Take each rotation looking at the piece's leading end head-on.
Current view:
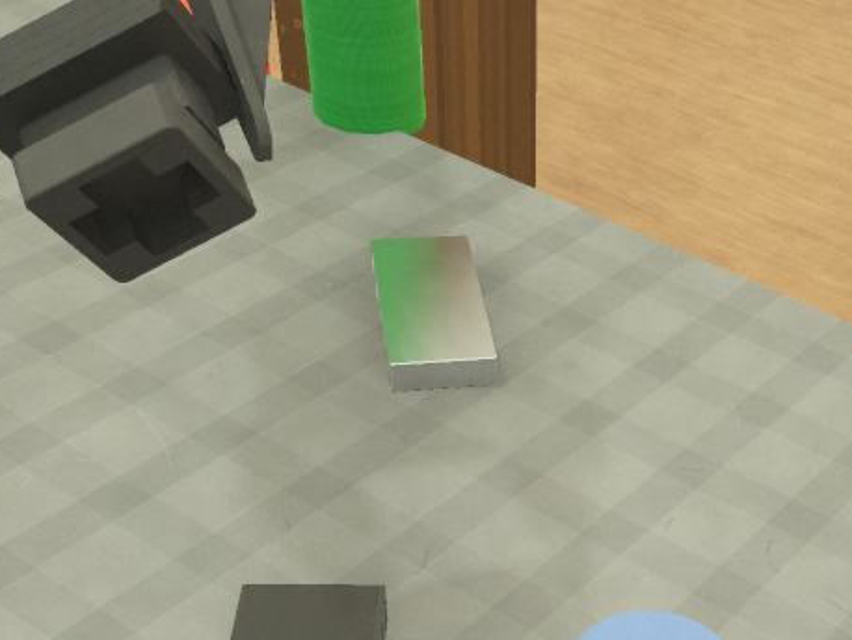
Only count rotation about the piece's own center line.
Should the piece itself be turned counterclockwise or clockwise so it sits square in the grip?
Clockwise

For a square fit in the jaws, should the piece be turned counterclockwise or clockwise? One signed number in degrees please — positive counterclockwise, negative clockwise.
-28
